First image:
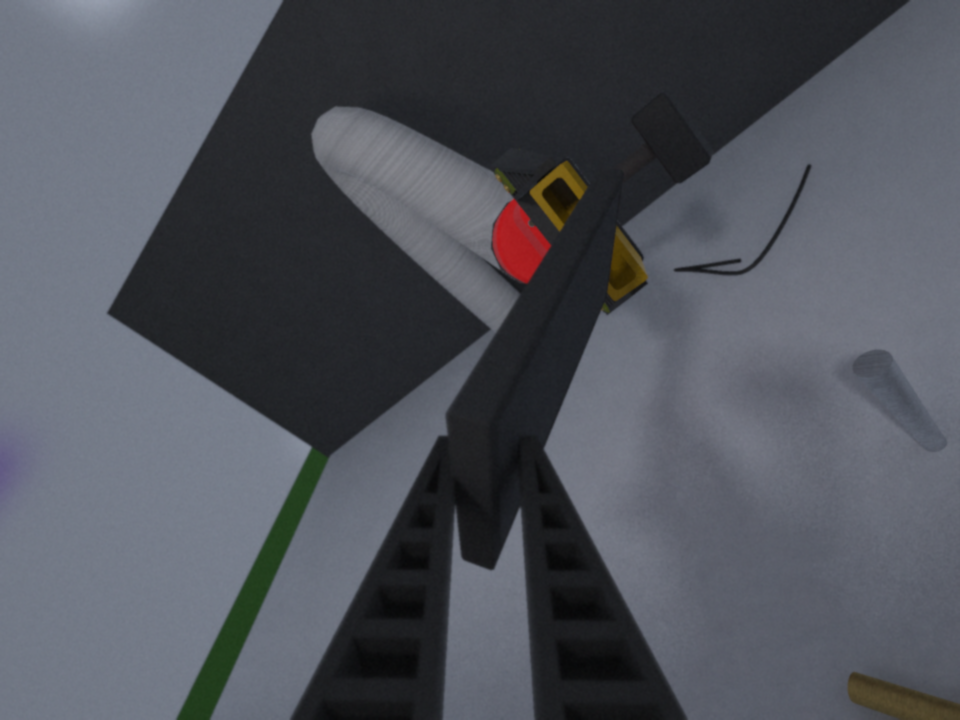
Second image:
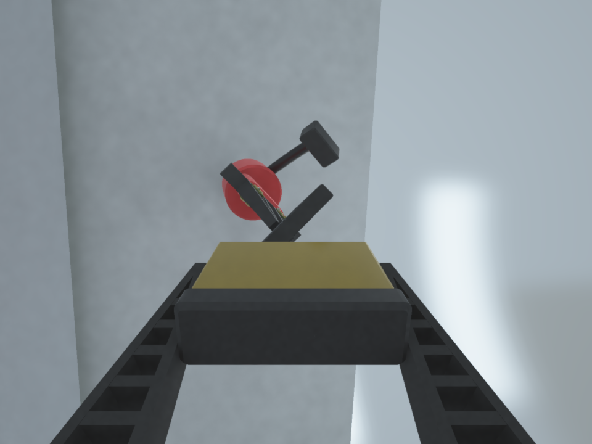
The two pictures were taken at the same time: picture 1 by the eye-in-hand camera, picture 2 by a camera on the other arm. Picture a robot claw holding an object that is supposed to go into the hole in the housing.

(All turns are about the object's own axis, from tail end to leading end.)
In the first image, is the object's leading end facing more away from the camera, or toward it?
Away
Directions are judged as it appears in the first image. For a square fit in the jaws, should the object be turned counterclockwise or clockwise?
Clockwise
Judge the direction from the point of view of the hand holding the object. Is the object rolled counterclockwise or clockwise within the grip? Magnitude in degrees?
Counterclockwise, 2°
